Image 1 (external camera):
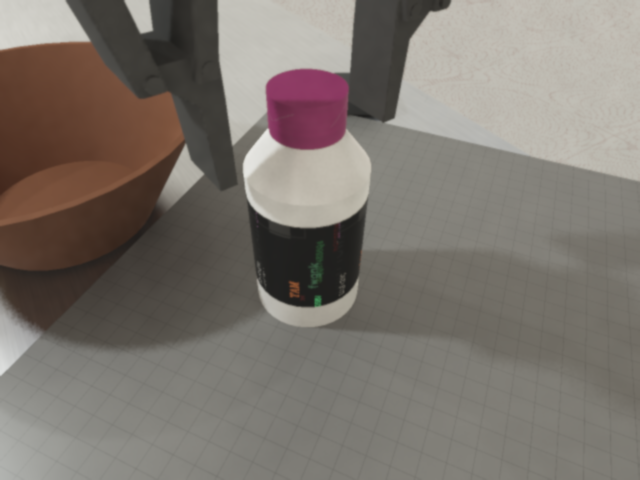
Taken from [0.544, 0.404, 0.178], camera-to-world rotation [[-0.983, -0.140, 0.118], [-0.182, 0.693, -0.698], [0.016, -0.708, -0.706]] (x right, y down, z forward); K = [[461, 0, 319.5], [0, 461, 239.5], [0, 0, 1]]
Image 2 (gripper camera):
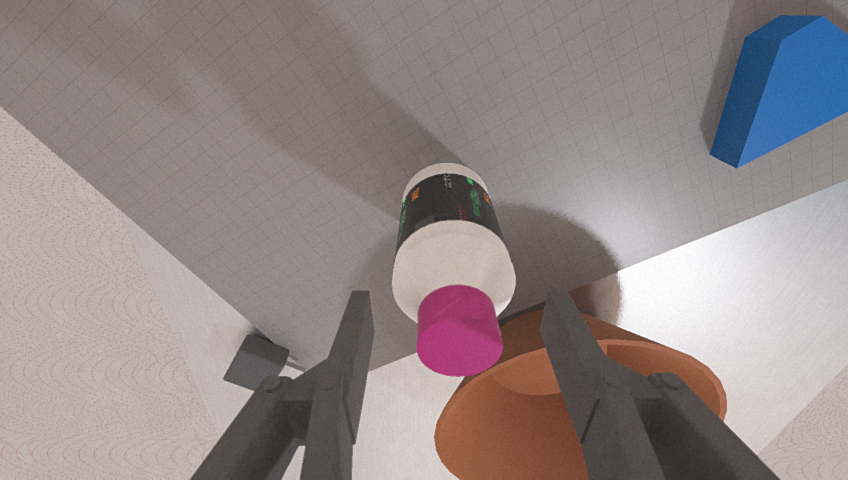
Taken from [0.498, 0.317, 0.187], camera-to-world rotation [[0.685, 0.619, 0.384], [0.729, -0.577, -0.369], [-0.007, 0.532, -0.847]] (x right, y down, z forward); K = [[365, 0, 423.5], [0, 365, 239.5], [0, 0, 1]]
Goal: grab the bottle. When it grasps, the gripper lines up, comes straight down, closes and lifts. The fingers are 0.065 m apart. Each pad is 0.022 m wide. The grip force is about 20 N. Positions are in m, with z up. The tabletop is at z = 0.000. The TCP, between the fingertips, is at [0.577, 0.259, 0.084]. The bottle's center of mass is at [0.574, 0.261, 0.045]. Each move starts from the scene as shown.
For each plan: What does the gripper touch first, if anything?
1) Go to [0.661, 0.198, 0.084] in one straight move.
Nothing
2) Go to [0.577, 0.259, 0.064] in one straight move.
Nothing
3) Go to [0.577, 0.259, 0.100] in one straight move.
Nothing
